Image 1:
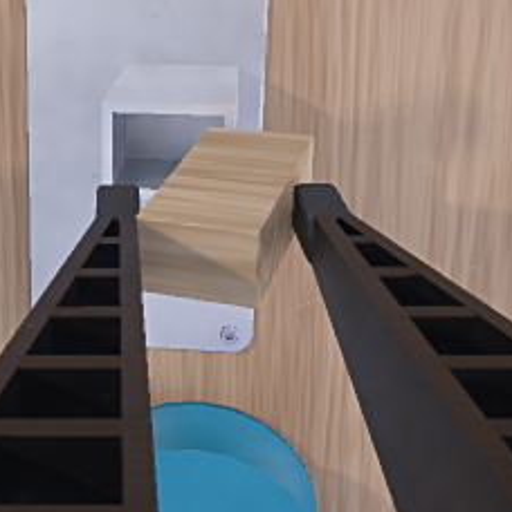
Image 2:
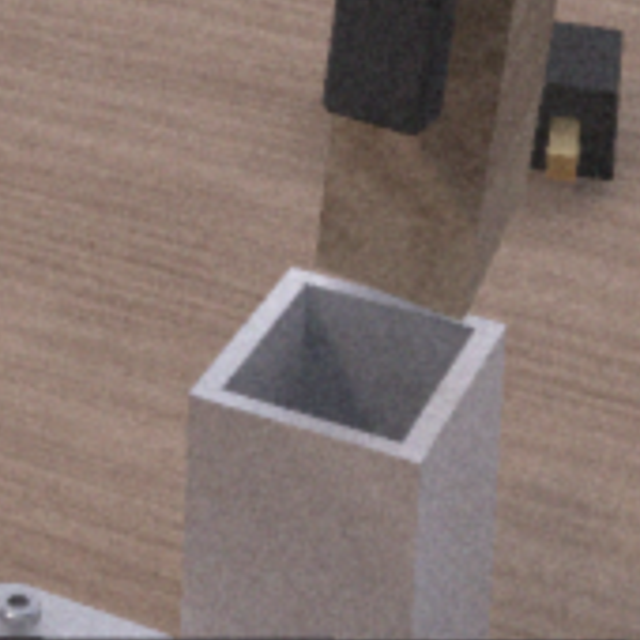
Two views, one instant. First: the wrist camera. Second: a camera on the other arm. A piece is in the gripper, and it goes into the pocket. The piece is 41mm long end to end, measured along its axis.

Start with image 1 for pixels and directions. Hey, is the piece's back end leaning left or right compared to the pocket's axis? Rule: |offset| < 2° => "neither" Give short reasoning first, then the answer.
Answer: Leading end at [260, 164]
30 mm back along its center line: [215, 233]
If it were straight, that would be at [261, 212]
The difference has a component of 45.1 px left
At about 6.39 px/mm, that's 45.1 / 6.39 = 7.1 mm
Its back end leans asin(7.1 / 30) = 14° that way, so its leading end points right
=> Left
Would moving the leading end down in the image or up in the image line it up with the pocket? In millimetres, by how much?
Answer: Up, 0.5 mm
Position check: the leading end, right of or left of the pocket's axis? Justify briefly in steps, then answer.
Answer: Leading end at [260, 164], pocket at [167, 152]
Gap along the axis ≈ 4.3 mm
Pushed straight in, it lands at [260, 158]
Its miss has a component of 93.1 px right
Scale that way ≈ 5.35 px/mm
Offset = 93.1 / 5.35 = 17.4 mm
=> Right
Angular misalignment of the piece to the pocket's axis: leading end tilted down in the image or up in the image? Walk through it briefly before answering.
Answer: Leading end at [260, 164]
30 mm back along its center line: [215, 233]
If it were straight, that would be at [261, 212]
The difference has a component of 24.7 px down in the image
At about 6.0 px/mm, that's 24.7 / 6.0 = 4.1 mm
Its back end leans asin(4.1 / 30) = 8° that way, so its leading end points up in the image
=> Up
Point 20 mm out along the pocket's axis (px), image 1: [158, 180]
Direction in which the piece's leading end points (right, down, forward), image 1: [0.37, -0.39, 0.84]
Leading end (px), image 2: [421, 229]
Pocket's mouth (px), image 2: [351, 358]
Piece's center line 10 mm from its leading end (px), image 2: [434, 140]
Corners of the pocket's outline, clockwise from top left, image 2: [305, 282], [476, 328], [402, 443], [220, 389]
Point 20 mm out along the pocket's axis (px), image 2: [361, 133]
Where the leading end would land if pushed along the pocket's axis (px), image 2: [419, 273]
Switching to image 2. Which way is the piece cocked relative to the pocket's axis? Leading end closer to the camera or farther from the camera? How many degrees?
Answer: Farther, 15°
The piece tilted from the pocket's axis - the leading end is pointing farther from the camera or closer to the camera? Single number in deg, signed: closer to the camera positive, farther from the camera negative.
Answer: -15
